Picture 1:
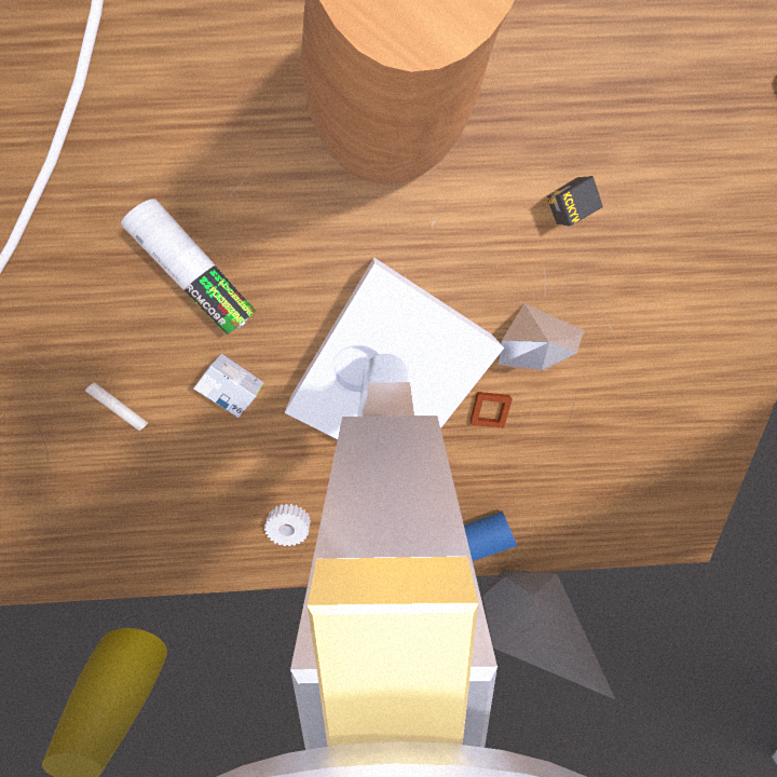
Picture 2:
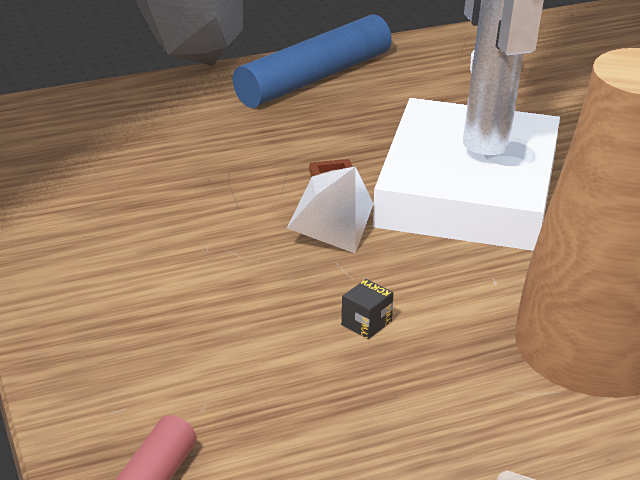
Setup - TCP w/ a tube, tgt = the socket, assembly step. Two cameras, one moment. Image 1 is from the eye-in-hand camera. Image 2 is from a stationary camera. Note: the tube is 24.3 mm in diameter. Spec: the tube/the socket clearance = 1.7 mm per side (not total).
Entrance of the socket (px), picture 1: (358,370)
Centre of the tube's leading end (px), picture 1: (385,374)
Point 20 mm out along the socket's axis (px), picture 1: (357,386)
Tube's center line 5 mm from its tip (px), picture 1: (385,378)
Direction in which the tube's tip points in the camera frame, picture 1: [0.00, -0.42, 0.91]
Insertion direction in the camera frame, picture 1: [-0.04, -0.43, 0.90]
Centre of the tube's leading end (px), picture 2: (485,143)
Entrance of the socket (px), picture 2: (509,151)
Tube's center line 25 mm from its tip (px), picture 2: (492,100)
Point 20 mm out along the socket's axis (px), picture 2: (513,117)
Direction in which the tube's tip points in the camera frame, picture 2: [-0.05, 0.82, 0.56]
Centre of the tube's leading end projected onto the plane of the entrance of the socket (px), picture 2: (484,156)
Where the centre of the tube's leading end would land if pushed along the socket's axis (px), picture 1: (385,368)

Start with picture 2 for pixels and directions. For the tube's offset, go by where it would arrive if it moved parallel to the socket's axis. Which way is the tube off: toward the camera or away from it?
Toward the camera, 8.3 mm.

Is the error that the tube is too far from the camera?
No

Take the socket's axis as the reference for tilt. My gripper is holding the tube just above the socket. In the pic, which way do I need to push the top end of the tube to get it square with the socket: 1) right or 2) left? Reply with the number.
2

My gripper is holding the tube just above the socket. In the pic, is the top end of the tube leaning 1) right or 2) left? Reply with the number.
1
